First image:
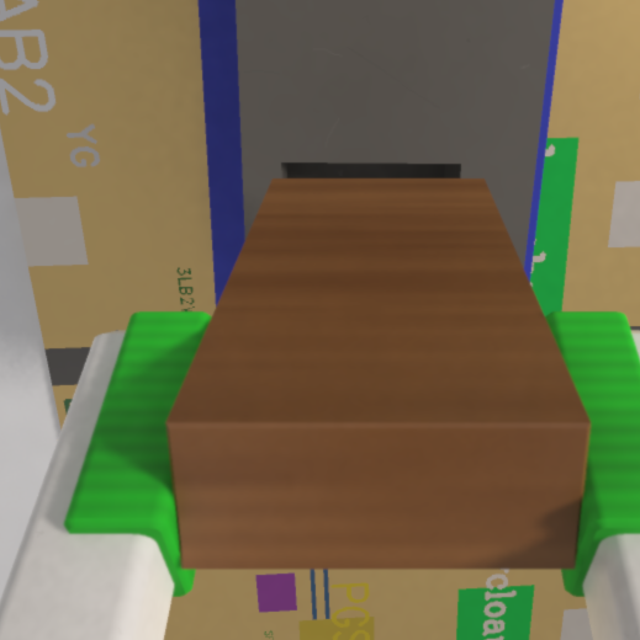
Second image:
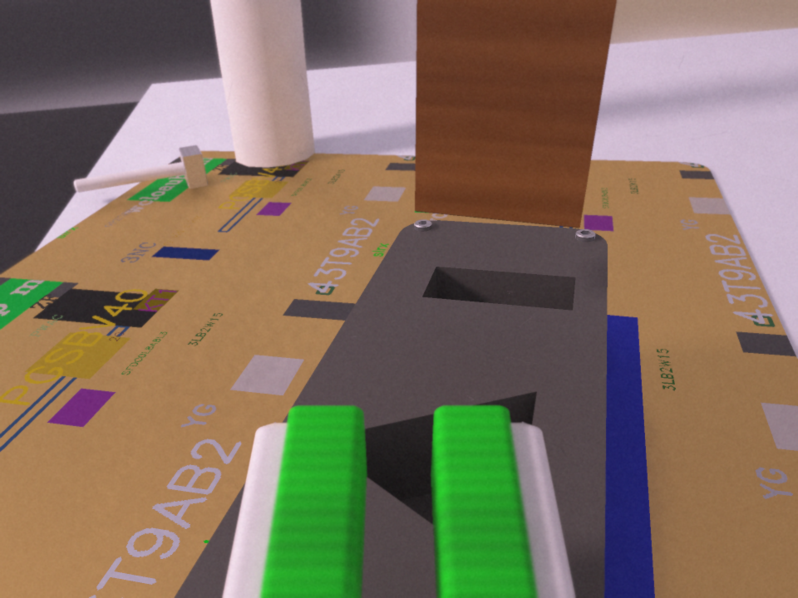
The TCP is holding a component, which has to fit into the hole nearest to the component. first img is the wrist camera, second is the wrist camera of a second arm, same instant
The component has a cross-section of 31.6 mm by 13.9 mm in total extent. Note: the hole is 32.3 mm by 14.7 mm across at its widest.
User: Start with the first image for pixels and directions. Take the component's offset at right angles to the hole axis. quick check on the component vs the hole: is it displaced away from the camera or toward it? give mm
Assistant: toward the camera, 5.8 mm

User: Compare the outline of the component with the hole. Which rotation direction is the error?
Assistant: Counterclockwise

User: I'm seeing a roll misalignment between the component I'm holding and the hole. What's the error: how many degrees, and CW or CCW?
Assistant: 2° CCW

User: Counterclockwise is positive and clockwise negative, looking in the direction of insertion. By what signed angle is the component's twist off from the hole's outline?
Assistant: +2°

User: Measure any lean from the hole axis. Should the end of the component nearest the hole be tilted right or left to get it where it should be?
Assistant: left

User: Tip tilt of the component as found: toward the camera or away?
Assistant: As found, the tip is tilted 4° away from the camera.
